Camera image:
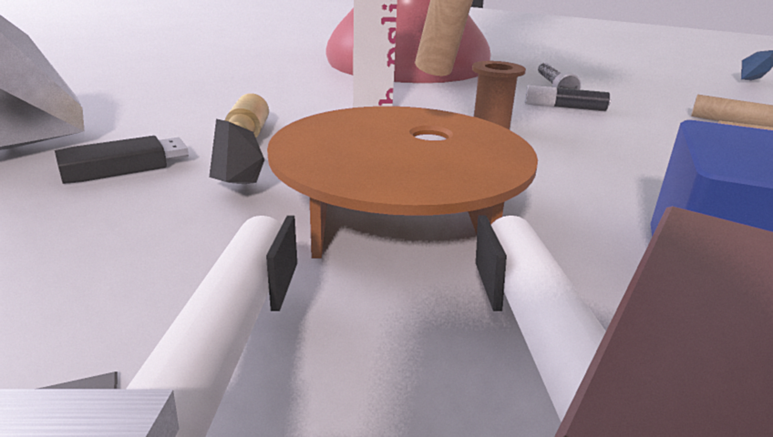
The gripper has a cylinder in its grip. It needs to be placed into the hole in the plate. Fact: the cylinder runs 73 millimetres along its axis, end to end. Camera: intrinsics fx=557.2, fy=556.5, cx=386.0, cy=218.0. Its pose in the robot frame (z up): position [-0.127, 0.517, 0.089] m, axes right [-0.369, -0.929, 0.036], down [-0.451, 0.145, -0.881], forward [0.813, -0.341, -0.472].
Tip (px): (433, 66)
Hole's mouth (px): (431, 132)
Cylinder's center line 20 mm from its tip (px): (450, 4)
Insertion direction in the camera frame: [-0.04, 0.88, 0.47]
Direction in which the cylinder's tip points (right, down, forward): [-0.19, 0.73, 0.65]
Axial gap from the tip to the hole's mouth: 22.0 mm
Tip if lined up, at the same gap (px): (436, 66)
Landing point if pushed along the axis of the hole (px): (428, 131)
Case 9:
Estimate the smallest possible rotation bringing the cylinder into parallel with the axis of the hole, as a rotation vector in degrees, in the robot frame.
[-4, 16, 0]
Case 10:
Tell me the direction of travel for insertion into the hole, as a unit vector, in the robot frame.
[0.00, 0.00, -1.00]
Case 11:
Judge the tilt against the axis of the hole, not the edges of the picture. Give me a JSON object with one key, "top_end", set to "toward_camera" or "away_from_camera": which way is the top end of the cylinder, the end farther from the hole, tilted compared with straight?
{"top_end": "toward_camera"}
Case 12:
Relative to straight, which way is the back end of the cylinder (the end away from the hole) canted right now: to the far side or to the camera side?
Camera side
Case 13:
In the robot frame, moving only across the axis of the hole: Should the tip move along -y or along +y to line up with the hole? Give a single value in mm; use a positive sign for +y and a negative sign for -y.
-0.5
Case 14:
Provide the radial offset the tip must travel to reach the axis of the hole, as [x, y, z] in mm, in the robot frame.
[-0.9, -0.5, 0.0]
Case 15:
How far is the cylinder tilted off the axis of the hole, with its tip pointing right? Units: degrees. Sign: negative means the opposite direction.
-10
